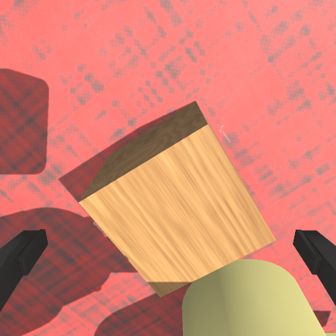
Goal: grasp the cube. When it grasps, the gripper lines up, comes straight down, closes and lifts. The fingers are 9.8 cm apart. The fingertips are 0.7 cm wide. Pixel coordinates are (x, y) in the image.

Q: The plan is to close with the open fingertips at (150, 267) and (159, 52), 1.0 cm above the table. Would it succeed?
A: No.
